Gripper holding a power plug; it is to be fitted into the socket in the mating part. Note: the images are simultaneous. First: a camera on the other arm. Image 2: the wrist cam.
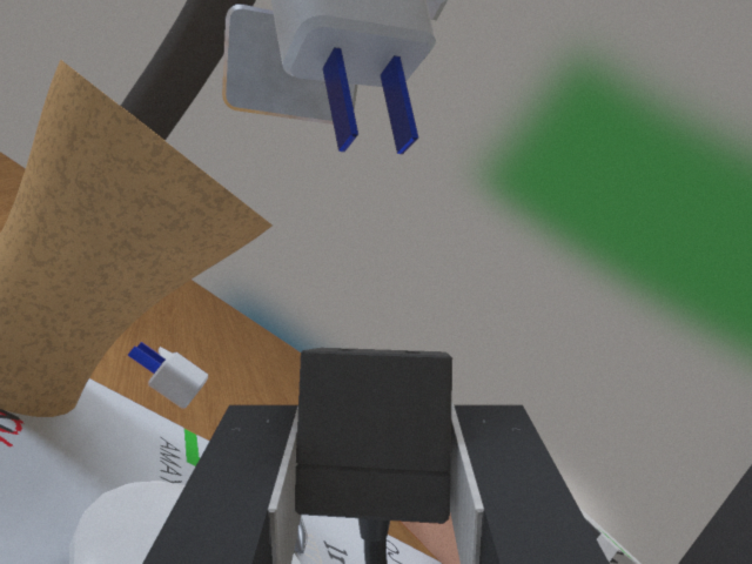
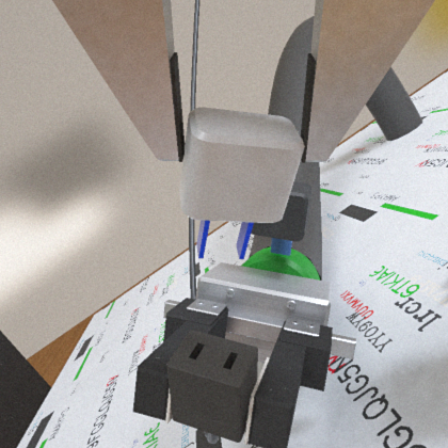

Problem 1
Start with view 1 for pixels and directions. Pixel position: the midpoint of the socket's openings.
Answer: (379, 351)

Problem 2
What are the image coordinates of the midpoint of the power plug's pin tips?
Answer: (379, 146)

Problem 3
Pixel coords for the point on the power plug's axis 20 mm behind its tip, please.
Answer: (359, 53)

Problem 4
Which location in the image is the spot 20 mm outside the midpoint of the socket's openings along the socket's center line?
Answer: (382, 247)

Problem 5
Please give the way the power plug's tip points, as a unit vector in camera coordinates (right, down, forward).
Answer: [0.19, 0.96, -0.21]

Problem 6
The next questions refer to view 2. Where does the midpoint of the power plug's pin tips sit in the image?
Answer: (219, 252)

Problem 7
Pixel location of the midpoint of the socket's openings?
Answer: (213, 355)

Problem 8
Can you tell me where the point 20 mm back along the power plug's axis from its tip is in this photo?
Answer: (231, 200)

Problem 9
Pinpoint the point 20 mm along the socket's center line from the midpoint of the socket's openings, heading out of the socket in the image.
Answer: (212, 309)

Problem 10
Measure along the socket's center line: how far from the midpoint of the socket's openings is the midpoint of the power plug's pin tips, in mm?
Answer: 38.5 mm

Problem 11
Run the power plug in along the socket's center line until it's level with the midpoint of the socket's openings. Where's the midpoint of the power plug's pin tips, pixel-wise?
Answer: (221, 345)

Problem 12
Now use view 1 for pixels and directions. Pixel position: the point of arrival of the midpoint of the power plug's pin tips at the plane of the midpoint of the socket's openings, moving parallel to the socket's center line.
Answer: (372, 352)

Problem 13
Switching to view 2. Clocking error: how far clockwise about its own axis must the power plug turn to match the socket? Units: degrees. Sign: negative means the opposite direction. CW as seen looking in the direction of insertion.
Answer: 31

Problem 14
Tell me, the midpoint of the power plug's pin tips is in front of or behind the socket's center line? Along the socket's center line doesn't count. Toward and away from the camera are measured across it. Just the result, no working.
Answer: behind

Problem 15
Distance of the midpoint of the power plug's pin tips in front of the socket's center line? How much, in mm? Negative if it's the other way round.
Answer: -4.5

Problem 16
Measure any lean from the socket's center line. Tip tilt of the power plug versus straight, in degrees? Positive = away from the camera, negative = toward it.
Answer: +11°

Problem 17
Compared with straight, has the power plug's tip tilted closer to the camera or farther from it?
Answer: Farther from the camera.

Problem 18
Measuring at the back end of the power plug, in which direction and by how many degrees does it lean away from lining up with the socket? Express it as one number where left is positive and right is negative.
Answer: -10°

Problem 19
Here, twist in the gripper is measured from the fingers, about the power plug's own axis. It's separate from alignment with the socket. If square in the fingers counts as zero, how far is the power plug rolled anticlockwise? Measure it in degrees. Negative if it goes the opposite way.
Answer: 10

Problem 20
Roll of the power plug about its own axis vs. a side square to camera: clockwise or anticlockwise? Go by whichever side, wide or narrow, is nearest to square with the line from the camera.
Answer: anticlockwise

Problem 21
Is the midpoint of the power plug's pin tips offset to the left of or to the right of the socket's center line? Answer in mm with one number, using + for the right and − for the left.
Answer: 2.9

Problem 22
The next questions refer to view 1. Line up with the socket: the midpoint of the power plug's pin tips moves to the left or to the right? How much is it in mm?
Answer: 1.3 mm right

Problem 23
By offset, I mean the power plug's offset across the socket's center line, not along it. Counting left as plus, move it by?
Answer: -1.3 mm

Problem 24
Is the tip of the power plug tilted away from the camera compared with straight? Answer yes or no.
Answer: no
